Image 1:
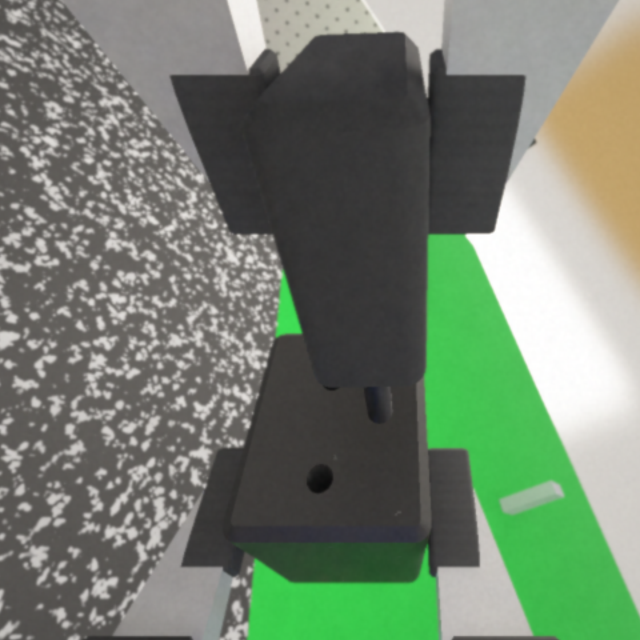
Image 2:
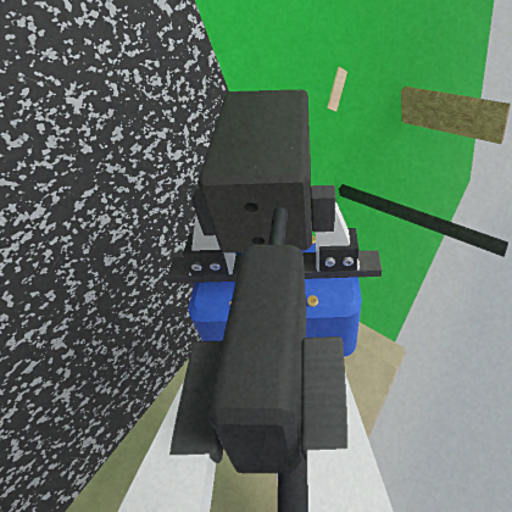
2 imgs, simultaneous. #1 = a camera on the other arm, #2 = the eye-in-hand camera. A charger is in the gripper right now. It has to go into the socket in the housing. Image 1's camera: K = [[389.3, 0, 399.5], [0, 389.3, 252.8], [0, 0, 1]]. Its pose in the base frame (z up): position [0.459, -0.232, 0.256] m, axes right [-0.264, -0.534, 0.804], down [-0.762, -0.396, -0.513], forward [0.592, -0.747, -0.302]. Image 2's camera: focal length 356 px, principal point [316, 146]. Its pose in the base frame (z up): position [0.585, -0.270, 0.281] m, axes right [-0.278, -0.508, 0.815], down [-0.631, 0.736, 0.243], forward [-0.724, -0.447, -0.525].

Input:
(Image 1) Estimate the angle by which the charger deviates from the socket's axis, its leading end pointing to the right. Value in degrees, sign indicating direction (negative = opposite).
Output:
1
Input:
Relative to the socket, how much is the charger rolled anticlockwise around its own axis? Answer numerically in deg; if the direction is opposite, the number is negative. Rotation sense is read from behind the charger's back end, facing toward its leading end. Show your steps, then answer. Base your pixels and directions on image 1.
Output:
Across its leading end, its midline runs from [371, 367] to [392, 366]
Matched to the socket, that would run from [371, 367] to [392, 366]
So it's rolled about 0°
So: 0
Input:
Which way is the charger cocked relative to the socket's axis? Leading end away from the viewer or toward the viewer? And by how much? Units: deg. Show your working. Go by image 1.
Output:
If it were straight, the charger would be seen about 30° from end-on
It's seen about 35° from end-on
Its back end leans 35 - 30 = 5° away from the viewer, so its leading end points toward the viewer
So: 5° toward
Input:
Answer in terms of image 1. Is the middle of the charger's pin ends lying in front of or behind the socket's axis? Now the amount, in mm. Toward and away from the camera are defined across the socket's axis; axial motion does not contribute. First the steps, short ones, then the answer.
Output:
Image 1: leading end at [382, 367], socket at [327, 424]
Image 2: leading end at [282, 232], socket at [254, 224]
Let g be the gap along the axis, d the offset away from image 1's camera, and s the offset to the right in image 1
s ≈ 12.4 mm
In image 1 it looks 5.8 mm out along the axis: 0.41 g + 0.9 d - 0.16 s = 5.8
In image 2 it looks 1.5 mm out along the axis: 0.8 g - 0.54 d - 0.27 s = 1.5
Solving: g = 9.1 mm, d = 4.5 mm
So: 4.5 mm behind
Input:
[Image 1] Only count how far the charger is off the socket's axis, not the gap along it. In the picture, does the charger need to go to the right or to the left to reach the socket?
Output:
It needs to go to the left.
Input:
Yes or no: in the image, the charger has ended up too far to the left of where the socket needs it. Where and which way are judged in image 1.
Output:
No
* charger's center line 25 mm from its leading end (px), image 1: [371, 270]
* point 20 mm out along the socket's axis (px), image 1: [311, 373]
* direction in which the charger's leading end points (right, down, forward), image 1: [0.03, 0.78, 0.62]
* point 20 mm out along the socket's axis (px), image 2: [248, 277]
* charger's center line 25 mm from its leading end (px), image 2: [274, 305]
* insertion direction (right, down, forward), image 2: [-0.03, -0.65, 0.76]
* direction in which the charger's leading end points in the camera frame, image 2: [0.01, -0.57, 0.82]
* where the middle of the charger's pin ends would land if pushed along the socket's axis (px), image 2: [284, 210]
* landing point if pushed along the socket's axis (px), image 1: [383, 389]
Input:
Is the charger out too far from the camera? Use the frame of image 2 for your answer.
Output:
No
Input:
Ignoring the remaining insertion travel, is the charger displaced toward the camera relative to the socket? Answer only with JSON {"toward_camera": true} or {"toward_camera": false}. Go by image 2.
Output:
{"toward_camera": true}
